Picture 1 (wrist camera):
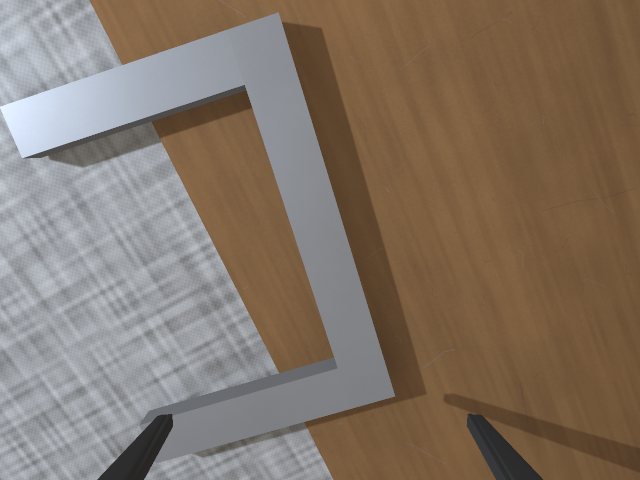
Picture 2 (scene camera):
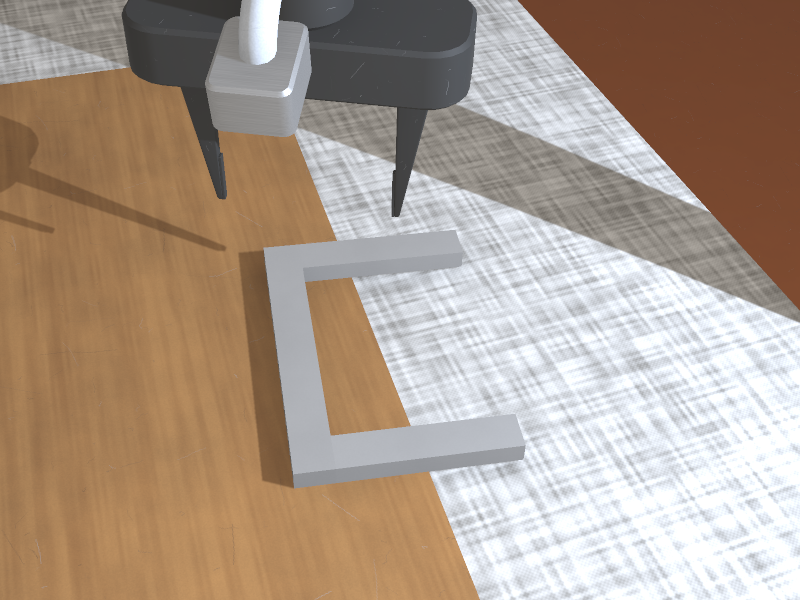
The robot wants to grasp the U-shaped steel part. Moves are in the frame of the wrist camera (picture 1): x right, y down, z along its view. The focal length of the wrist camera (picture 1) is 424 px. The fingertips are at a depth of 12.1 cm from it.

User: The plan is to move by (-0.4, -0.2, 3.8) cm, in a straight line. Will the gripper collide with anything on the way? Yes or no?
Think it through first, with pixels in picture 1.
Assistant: Path of the gripper's tip: (319, 419) to (308, 371)
Height above the table: 6.5 cm to 2.8 cm
Nothing is in the way.
Answer: No
